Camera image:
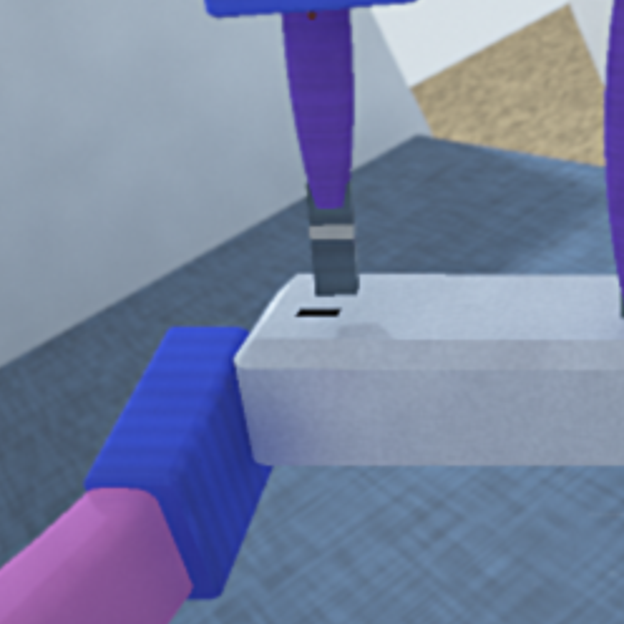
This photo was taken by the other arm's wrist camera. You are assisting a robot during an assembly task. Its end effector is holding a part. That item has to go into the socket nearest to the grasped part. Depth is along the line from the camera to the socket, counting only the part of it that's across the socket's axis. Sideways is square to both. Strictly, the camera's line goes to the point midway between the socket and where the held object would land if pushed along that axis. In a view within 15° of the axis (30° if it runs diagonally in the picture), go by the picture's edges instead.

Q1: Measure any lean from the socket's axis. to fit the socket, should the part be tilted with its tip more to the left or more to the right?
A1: right
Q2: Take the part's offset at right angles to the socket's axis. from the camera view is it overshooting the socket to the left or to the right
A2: to the right
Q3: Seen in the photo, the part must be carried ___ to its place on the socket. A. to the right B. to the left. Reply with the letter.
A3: B
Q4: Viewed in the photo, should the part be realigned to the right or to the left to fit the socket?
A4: Left
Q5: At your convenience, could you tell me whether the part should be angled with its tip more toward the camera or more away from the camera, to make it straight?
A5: Away
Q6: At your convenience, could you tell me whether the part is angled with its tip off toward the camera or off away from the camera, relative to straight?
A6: Toward
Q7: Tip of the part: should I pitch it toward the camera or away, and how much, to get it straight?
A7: Away, 4.8°
